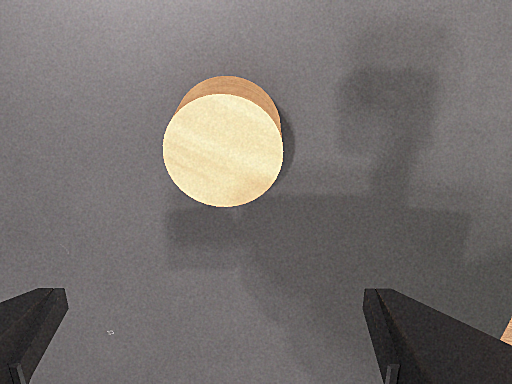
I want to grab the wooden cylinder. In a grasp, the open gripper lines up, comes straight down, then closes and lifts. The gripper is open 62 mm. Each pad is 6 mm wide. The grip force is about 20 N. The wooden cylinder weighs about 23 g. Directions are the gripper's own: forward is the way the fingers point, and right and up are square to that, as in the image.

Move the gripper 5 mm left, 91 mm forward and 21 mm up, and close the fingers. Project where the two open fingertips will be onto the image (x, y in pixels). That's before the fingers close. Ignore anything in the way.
(133, 90) and (306, 89)

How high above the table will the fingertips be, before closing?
14 mm

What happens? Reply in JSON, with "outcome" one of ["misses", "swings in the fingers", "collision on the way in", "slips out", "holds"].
{"outcome": "slips out"}
